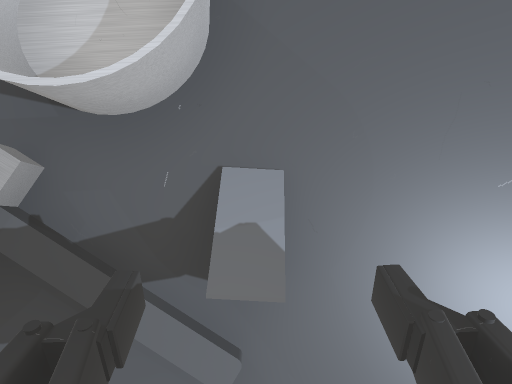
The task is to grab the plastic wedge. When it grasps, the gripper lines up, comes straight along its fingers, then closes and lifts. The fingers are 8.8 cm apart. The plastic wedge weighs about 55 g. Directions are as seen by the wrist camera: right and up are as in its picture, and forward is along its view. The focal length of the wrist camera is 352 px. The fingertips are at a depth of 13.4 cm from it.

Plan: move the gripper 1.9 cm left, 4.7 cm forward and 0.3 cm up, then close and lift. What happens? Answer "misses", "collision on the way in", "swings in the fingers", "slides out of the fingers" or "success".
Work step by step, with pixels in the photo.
Open fingertips: (135, 257) and (306, 254)
Their height above the table: 2.7 cm
Way in: clear.
The fingers overlap it by 2.5 cm from their tips.
Width at the pads: 3.8 cm
Once gripped, the pads press on it head-on.
Weight: about 55 g
Center of mass: (248, 244)
The pads can hold that.
Answer: success

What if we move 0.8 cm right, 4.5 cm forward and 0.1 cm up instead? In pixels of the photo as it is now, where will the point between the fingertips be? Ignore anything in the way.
(273, 260)

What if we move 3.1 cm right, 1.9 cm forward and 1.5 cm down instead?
(328, 308)

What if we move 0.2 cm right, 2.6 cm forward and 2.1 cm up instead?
(263, 224)

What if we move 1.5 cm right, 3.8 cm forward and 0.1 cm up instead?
(288, 263)
